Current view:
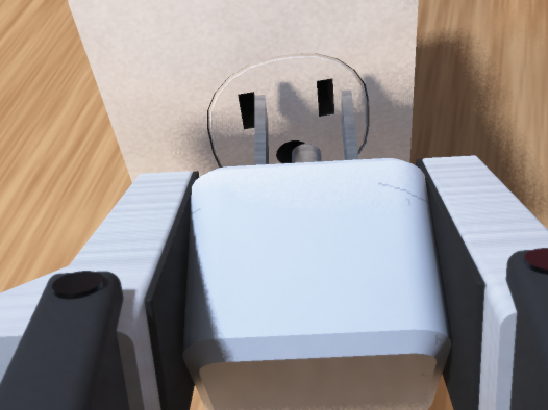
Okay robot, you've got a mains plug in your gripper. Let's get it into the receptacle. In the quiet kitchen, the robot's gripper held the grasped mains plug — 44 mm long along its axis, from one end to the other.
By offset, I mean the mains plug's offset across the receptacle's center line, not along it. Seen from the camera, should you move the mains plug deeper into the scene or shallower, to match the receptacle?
Deeper
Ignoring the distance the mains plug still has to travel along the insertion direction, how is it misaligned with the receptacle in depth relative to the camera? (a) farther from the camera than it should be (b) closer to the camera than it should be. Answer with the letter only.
b
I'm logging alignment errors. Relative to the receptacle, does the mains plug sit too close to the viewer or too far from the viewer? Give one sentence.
It sits too close to the viewer.
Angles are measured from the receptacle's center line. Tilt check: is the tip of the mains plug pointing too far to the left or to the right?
right
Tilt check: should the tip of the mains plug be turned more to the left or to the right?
left
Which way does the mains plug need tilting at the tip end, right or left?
Left
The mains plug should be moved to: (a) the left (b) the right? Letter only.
a
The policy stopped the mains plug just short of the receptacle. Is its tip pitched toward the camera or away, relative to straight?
Its tip is pitched toward the camera.
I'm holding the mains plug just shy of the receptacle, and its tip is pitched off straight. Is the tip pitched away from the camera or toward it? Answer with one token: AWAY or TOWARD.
TOWARD
